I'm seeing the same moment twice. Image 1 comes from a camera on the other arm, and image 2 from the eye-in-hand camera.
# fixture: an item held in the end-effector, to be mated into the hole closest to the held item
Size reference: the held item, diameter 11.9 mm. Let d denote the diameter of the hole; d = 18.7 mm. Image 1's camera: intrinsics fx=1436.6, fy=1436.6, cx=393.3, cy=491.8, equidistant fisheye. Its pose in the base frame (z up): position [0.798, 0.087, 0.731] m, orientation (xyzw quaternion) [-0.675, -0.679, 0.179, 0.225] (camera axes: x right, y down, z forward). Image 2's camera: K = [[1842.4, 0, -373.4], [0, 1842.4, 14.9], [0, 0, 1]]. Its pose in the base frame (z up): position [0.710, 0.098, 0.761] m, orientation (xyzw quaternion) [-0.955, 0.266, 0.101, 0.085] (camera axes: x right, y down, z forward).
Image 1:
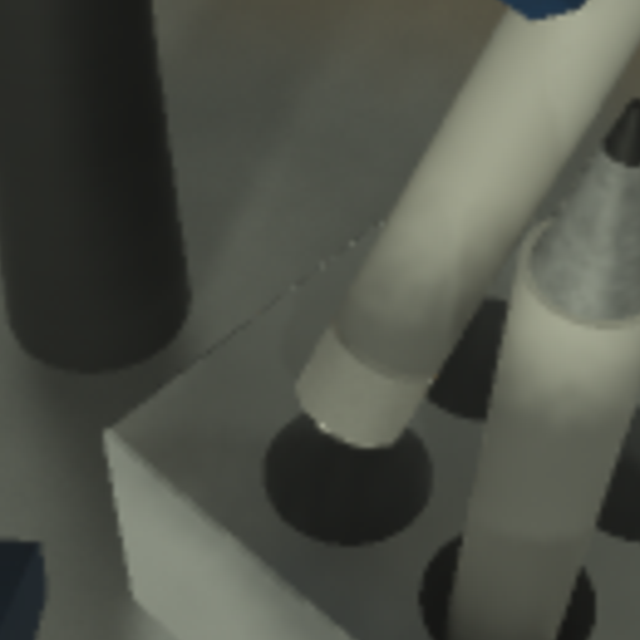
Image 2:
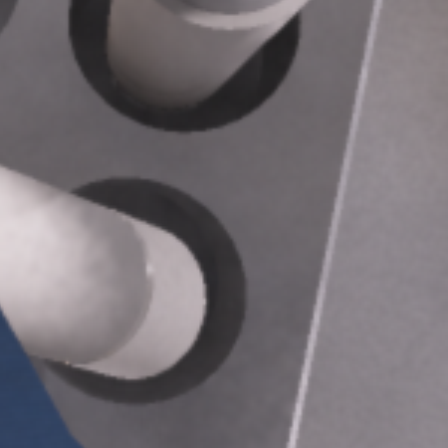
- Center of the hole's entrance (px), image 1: (348, 472)
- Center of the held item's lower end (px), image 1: (344, 415)
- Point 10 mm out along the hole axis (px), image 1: (351, 418)
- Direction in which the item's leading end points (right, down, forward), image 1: [-0.45, 0.73, 0.51]
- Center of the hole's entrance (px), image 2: (128, 290)
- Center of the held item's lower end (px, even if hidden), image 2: (138, 303)
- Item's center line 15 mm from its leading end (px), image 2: (38, 269)
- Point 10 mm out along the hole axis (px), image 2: (131, 294)
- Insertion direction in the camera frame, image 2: [0.24, 0.11, 0.96]
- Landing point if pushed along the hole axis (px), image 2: (135, 297)
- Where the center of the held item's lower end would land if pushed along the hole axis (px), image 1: (341, 473)
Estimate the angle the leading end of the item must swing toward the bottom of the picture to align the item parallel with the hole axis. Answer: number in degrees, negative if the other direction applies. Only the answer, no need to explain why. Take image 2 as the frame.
-11
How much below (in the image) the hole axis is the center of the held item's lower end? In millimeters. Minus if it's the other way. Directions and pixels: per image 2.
+0.6
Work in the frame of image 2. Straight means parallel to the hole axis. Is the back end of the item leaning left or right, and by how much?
Left, 29°
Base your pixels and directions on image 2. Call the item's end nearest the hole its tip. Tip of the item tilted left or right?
Right
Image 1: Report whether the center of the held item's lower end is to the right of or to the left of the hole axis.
Left
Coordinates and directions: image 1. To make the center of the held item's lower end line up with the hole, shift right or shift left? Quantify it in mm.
Right, 0.8 mm
